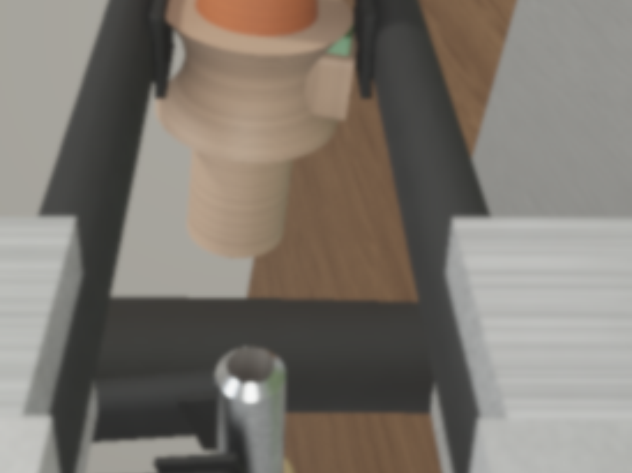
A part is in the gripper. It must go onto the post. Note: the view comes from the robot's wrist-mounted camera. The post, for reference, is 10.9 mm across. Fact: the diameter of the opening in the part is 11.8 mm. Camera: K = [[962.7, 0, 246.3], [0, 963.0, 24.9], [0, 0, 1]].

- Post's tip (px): (250, 365)
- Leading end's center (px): (234, 227)
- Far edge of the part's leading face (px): (234, 197)
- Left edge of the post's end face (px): (226, 365)
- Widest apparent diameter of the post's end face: 48 px
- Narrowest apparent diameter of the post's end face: 37 px
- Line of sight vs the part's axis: 51 degrees
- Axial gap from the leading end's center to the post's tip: 17.1 mm
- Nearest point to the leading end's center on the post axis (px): (249, 281)
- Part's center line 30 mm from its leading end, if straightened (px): (231, 64)
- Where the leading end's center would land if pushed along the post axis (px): (236, 308)
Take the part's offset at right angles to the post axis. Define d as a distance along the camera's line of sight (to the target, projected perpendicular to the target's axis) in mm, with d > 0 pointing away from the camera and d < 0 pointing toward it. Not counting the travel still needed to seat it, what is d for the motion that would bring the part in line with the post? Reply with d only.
-12.6
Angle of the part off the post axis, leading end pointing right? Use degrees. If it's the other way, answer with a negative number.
-5
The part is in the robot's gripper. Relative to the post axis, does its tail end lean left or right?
Right
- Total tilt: 5 degrees
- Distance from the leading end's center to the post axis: 12.7 mm
